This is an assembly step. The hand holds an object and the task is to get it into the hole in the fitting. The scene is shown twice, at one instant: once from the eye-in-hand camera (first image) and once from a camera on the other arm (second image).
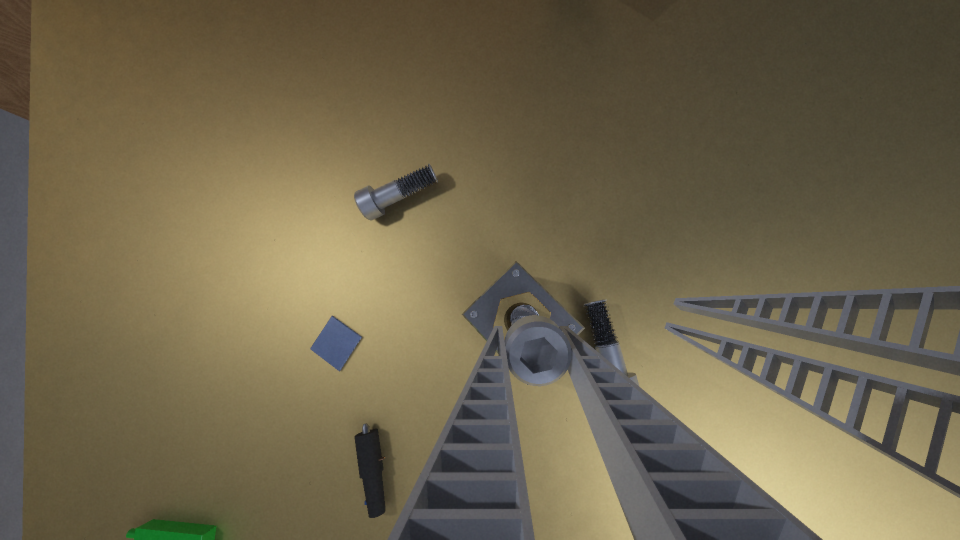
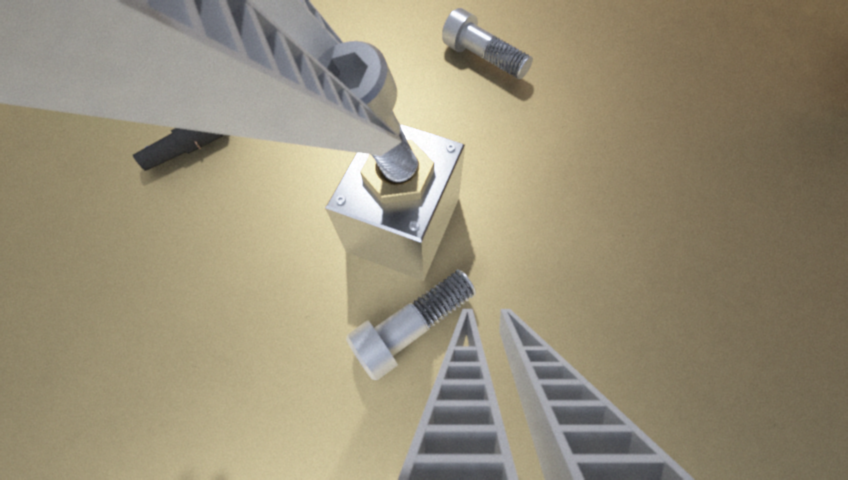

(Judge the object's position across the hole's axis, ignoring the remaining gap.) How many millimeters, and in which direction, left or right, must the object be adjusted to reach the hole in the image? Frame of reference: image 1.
1.5 mm, left
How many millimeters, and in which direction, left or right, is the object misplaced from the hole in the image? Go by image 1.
1.5 mm, right
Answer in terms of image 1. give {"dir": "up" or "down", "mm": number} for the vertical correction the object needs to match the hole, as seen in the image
{"dir": "down", "mm": 1.0}
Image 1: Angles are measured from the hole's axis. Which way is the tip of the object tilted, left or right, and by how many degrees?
Left, 5 degrees
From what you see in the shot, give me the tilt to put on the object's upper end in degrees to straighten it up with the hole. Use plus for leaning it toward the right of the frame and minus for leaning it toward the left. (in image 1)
-5°
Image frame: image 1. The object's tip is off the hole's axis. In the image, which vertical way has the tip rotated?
Up
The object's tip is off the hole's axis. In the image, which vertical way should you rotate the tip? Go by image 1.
Down
